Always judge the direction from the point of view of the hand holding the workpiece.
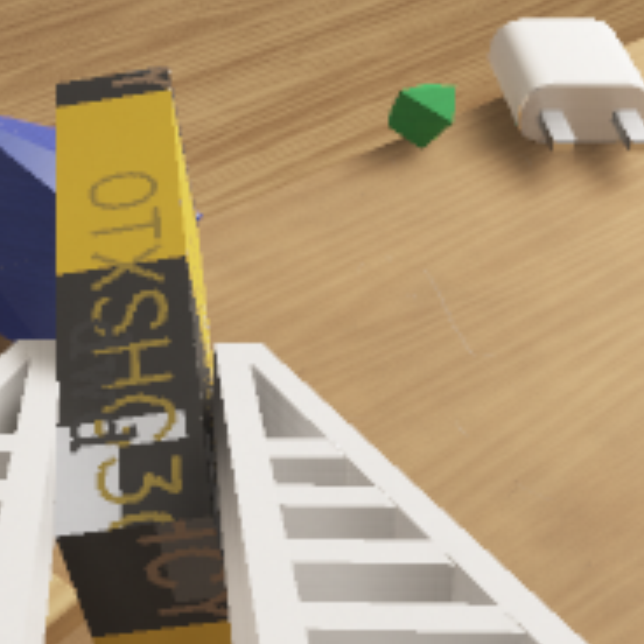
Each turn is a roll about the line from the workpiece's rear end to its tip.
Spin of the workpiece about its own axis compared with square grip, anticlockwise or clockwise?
Anticlockwise
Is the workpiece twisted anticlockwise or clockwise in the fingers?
Anticlockwise
